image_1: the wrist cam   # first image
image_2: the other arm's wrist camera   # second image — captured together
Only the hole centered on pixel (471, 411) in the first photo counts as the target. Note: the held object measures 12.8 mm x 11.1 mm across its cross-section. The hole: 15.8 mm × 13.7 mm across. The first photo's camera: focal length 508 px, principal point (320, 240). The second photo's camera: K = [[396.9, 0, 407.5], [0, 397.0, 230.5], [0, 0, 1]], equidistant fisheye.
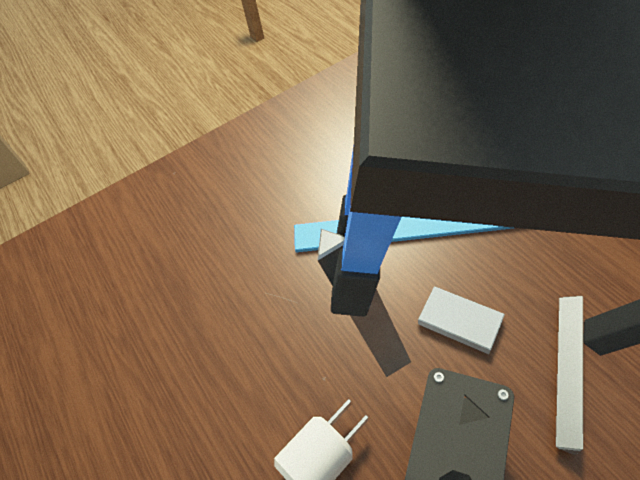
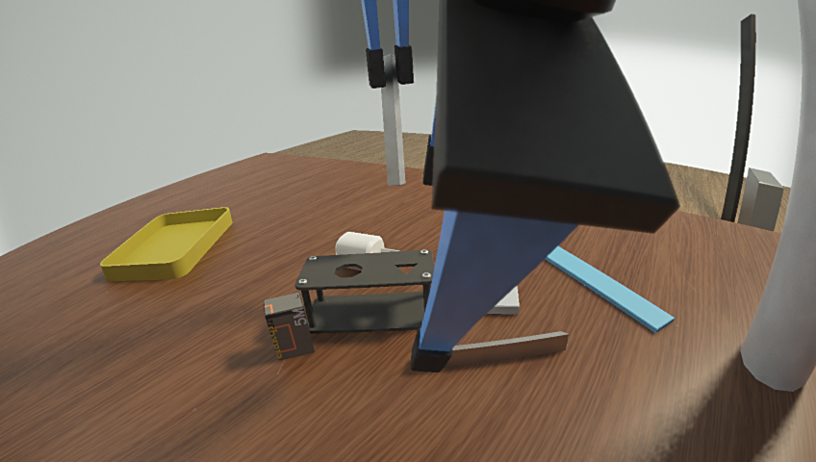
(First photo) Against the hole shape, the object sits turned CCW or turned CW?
CCW

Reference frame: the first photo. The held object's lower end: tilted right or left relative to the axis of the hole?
right

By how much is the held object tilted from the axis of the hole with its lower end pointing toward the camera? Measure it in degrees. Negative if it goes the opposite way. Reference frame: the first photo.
0

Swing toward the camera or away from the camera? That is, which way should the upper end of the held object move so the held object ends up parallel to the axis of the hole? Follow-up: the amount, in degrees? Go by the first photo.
0 degrees

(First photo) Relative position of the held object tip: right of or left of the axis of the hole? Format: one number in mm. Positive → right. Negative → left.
-38

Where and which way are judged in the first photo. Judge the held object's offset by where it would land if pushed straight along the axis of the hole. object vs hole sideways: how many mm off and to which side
38 mm, left
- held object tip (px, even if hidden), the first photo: (395, 364)
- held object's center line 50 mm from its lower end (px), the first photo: (364, 307)
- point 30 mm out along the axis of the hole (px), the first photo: (479, 392)
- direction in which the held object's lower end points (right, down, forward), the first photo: [0.33, 0.60, 0.73]
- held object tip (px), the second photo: (397, 185)
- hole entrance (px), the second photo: (406, 267)
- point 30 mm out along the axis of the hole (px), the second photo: (402, 224)
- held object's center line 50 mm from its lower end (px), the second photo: (392, 113)
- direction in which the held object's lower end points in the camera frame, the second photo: [0.07, 0.98, 0.18]
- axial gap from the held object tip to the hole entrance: 44 mm
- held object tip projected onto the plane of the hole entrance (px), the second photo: (402, 242)
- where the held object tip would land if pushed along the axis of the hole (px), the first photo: (395, 395)
